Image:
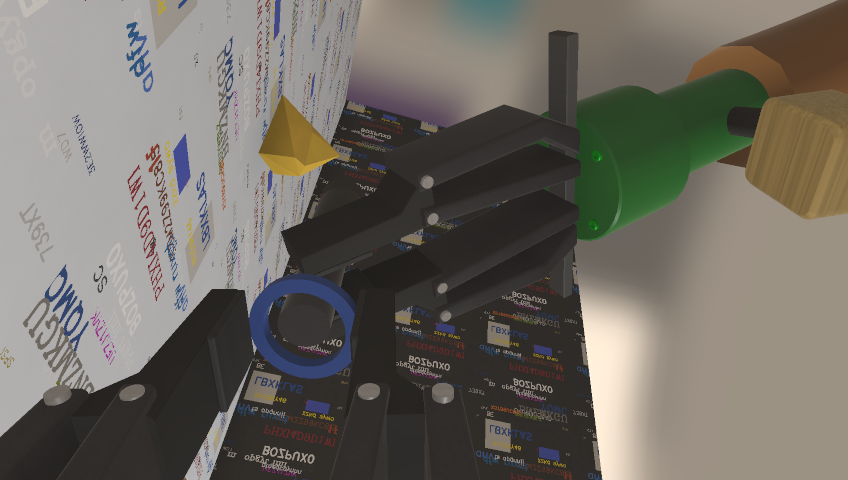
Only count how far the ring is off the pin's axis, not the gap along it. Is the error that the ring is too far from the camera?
No
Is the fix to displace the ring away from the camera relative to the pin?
Yes
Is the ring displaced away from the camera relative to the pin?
No
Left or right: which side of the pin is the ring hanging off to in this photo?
right
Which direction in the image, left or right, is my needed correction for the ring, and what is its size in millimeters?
Left, 1.1 mm
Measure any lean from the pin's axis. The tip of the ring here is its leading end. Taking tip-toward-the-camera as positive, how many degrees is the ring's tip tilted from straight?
-4 degrees
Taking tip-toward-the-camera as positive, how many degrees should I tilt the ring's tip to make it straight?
4 degrees
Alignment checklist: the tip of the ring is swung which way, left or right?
right
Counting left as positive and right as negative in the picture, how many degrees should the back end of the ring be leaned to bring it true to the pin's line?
-8°
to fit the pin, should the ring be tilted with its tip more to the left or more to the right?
left
